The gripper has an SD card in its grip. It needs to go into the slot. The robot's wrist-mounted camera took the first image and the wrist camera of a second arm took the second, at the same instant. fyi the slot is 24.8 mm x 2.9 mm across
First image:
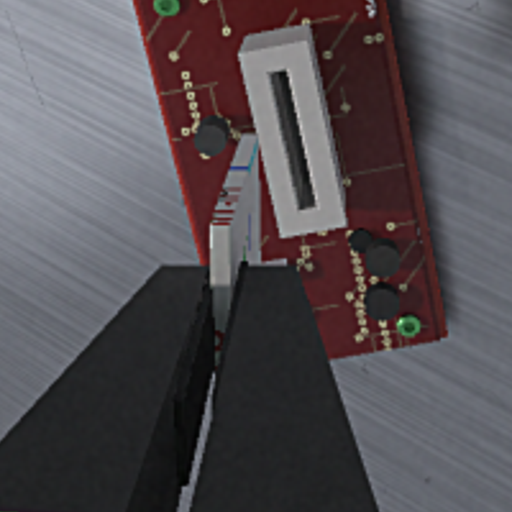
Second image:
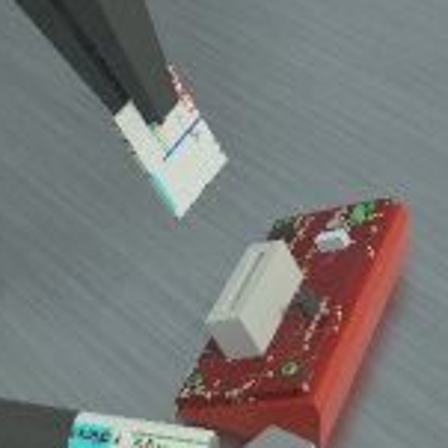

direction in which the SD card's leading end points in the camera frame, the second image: [0.46, 0.75, 0.47]
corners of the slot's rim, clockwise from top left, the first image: (269, 73), (286, 70), (317, 208), (300, 211)
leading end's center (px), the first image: (252, 218)
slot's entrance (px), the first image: (293, 142)
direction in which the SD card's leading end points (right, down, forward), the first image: [0.01, -0.22, 0.98]
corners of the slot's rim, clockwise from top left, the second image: (256, 252), (264, 250), (232, 308), (223, 310)

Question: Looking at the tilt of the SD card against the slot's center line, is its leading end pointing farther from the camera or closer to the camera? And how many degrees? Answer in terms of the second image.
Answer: 2° farther

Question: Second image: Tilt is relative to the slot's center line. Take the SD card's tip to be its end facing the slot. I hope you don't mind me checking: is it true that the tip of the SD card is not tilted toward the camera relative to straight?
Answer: Yes
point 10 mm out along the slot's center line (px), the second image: (227, 252)
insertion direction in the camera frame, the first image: [0.00, -0.26, 0.97]
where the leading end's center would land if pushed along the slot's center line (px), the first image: (267, 143)
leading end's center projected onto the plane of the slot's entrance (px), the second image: (256, 279)

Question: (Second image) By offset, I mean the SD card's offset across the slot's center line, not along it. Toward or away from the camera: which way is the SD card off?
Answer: Toward the camera
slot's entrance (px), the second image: (244, 279)
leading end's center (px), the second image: (201, 189)

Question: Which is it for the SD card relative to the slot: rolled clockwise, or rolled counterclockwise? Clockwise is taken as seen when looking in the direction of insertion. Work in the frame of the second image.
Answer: clockwise

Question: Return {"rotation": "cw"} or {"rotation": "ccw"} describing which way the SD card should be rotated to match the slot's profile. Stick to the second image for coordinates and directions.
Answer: {"rotation": "ccw"}
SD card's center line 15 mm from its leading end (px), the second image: (173, 144)
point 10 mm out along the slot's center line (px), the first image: (291, 163)
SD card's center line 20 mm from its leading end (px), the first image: (236, 283)
